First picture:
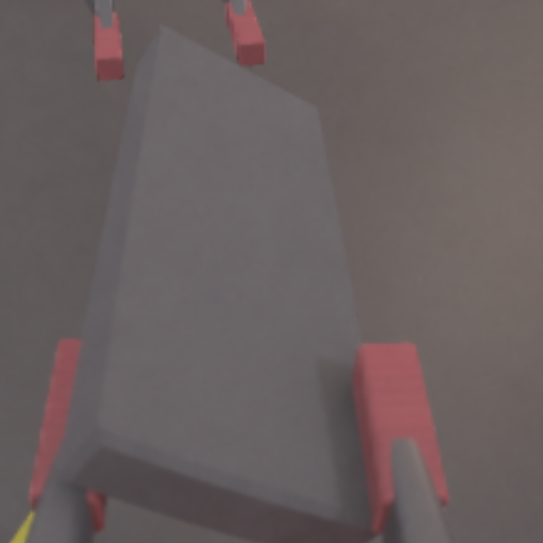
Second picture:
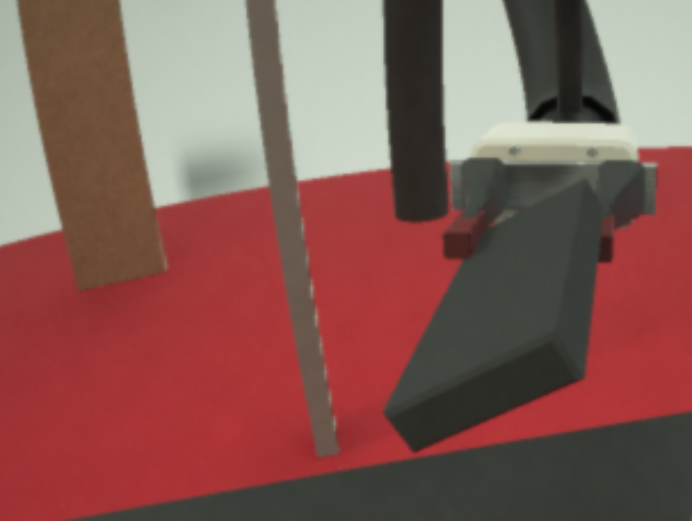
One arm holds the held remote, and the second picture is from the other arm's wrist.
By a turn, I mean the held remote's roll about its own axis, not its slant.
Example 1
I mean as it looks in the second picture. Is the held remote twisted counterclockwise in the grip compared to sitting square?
yes

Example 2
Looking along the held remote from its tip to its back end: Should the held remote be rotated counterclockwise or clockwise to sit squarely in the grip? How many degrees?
clockwise, 29 degrees
